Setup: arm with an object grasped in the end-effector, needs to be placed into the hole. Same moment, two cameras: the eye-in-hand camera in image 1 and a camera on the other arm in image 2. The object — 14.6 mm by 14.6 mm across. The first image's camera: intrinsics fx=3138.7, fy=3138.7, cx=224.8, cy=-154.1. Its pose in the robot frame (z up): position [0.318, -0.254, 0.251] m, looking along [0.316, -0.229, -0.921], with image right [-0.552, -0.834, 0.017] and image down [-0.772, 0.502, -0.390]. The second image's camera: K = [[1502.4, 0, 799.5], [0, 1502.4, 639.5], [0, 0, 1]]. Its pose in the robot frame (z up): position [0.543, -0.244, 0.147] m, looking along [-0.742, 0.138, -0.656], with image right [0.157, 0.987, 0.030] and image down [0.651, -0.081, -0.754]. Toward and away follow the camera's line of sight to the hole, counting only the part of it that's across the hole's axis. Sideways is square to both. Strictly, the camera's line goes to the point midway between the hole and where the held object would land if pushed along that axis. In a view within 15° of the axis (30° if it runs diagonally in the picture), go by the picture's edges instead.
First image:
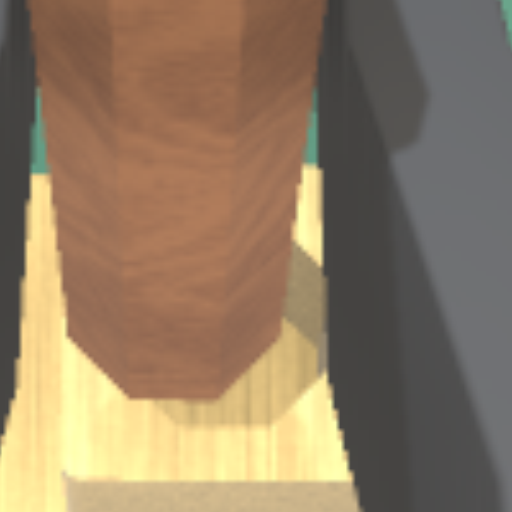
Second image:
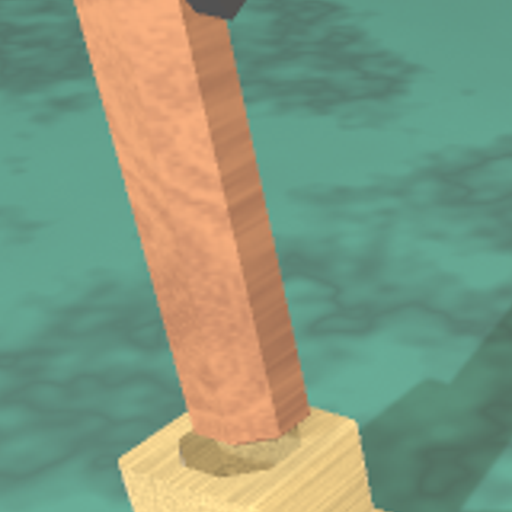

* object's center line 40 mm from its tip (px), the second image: [179, 118]
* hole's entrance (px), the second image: [240, 442]
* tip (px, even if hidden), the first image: [174, 299]
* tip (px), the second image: [252, 416]
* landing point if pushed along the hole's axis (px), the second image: [260, 449]
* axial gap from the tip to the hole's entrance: 5 mm
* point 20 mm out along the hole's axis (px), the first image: [228, 243]
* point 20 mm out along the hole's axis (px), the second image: [206, 309]
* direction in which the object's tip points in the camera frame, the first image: [-0.02, 0.39, 0.92]
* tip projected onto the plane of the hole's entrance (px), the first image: [173, 317]

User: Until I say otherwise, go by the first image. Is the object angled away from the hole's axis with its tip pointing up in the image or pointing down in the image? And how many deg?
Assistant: 0°

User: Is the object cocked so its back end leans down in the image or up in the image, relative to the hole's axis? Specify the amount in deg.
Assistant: 0°
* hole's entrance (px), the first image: [223, 319]
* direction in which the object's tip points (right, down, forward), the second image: [-0.03, 0.75, 0.66]

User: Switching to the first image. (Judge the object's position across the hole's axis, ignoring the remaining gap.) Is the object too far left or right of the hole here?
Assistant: left

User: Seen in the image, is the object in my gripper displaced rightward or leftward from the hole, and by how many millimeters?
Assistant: Leftward, 4 mm
